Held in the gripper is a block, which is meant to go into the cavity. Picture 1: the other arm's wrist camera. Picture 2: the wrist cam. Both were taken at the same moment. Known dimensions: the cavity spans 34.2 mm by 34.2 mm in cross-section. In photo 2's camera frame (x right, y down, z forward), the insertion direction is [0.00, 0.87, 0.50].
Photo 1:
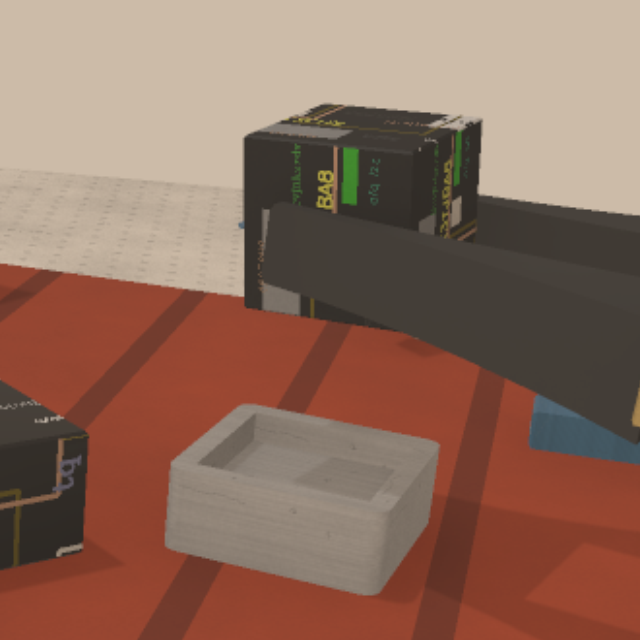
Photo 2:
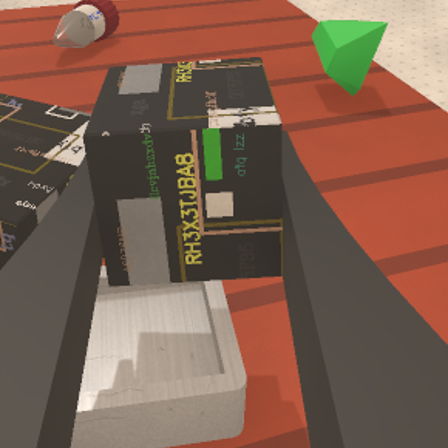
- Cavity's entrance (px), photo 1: (309, 453)
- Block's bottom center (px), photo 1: (360, 296)
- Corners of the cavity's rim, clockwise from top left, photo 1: (196, 463), (256, 412), (416, 444), (369, 501)
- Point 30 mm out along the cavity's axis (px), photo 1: (326, 305)
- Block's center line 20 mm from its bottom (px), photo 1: (363, 194)
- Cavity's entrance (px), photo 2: (142, 322)
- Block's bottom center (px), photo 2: (195, 231)
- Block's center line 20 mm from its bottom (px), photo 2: (188, 149)
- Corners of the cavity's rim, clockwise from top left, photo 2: (72, 280), (200, 266), (225, 373), (67, 394)
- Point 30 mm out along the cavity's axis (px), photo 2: (136, 225)
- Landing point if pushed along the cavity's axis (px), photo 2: (195, 326)
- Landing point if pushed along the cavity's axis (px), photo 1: (342, 437)
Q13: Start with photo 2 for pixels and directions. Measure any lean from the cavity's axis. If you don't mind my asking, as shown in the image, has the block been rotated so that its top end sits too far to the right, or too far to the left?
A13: Its top end sits 4° too far to the left.
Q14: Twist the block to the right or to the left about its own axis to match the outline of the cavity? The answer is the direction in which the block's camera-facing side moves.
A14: Right
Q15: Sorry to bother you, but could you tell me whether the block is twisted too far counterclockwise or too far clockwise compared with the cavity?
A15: Clockwise
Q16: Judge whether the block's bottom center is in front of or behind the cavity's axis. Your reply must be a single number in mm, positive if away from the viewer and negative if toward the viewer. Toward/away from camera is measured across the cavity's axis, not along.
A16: -1.9
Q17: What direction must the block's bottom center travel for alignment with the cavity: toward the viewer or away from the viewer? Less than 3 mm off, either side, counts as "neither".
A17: neither
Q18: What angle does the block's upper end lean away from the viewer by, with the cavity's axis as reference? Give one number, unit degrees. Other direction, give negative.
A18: 4
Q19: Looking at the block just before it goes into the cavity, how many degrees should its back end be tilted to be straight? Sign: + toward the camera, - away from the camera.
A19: +4°
